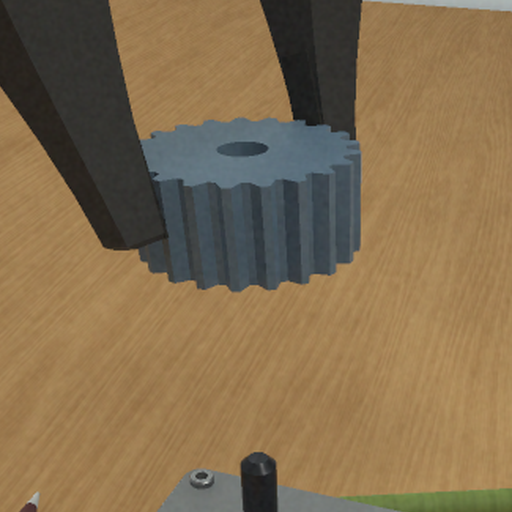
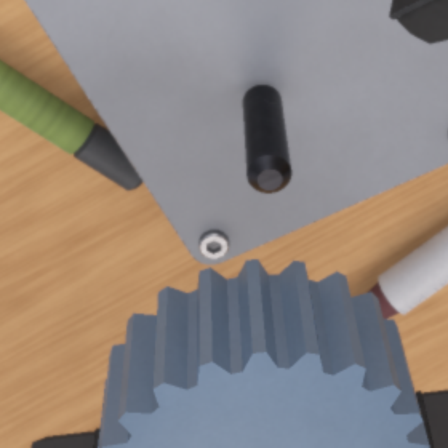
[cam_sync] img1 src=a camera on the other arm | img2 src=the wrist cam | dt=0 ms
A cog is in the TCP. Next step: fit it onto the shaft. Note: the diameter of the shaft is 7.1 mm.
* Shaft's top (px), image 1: (258, 457)
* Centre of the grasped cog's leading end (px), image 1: (250, 245)
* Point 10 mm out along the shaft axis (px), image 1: (255, 412)
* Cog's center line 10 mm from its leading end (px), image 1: (245, 179)
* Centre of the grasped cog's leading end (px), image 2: (258, 376)
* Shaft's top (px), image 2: (269, 179)
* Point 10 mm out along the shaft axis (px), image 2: (273, 216)
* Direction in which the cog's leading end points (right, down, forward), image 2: [-0.13, -0.46, 0.88]
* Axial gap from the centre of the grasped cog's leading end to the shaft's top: 38.5 mm
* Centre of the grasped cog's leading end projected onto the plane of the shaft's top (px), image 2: (247, 198)
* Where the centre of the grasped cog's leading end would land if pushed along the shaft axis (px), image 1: (259, 443)
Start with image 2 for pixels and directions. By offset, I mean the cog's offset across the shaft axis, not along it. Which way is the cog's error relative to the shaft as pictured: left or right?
Left
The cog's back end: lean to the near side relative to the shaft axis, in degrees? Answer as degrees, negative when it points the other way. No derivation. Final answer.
-2
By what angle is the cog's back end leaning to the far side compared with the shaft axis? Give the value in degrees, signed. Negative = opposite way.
2
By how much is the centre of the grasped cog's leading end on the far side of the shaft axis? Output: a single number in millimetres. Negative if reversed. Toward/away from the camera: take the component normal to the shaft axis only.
3.0
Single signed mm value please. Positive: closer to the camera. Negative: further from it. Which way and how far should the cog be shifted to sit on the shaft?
3.0
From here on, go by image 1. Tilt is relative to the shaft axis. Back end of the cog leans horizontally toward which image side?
Left
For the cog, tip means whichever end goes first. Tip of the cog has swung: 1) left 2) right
2
